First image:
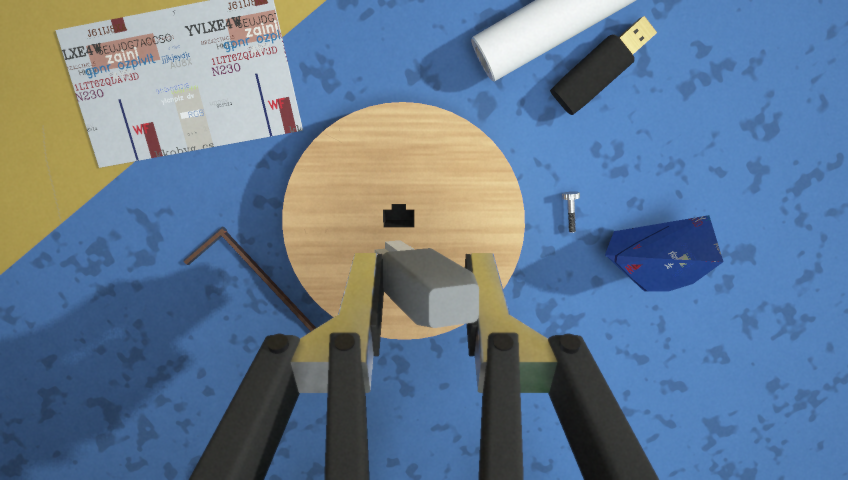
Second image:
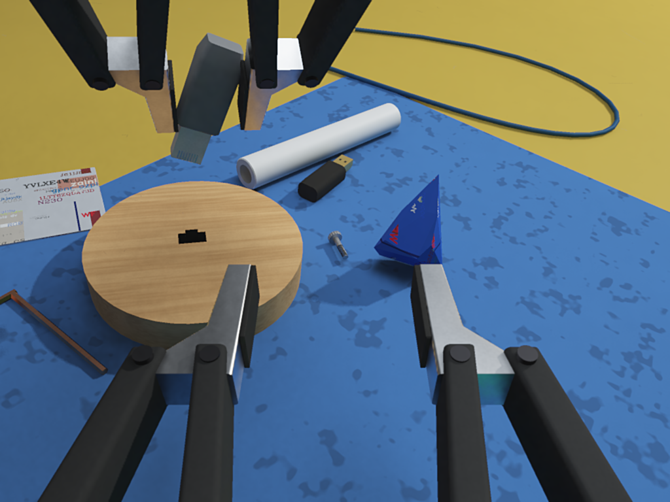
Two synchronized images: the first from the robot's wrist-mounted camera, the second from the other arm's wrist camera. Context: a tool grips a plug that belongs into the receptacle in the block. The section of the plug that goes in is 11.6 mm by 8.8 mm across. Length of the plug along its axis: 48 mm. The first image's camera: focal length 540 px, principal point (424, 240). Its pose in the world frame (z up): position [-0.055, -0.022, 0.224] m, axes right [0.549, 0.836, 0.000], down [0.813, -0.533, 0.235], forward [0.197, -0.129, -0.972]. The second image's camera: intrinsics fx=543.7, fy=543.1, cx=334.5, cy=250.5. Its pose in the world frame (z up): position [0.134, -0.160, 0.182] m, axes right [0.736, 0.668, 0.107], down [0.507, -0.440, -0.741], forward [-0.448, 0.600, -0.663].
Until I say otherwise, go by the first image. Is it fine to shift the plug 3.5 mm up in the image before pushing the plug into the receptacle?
Not yet. Swing the plug's rear end 20.6° left, pivoting on its tip. Then make that move, and push it straight in.
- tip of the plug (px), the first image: (392, 258)
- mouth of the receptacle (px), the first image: (398, 218)
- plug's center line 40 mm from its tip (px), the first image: (441, 296)
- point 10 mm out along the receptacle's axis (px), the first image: (397, 223)
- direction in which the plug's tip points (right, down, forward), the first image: [-0.35, -0.20, 0.91]
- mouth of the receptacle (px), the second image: (192, 237)
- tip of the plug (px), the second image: (185, 156)
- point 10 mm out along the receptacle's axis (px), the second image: (190, 220)
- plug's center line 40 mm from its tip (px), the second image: (218, 63)
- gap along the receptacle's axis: 44.9 mm
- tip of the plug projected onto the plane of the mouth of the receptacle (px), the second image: (192, 242)
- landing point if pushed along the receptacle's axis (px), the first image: (399, 227)
